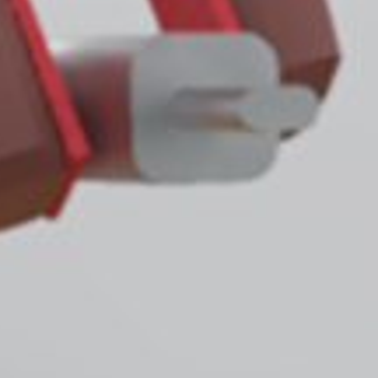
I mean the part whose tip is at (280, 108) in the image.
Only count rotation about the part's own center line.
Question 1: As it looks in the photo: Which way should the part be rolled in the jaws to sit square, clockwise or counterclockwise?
Counterclockwise
